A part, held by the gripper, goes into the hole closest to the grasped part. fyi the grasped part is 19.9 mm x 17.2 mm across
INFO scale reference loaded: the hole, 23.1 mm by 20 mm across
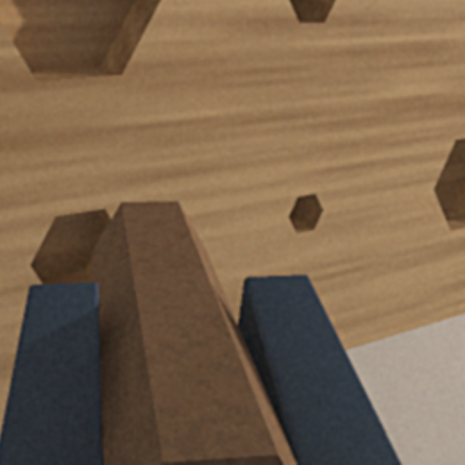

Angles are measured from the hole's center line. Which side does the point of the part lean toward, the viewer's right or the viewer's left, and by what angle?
The viewer's right, 19.6°
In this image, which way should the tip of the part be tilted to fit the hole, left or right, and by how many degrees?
Left, 19.6 degrees
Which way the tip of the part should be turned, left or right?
It should be turned to the left.
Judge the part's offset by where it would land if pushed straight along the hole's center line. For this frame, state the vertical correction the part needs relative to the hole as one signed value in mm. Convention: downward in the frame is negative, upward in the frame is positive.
-15 mm
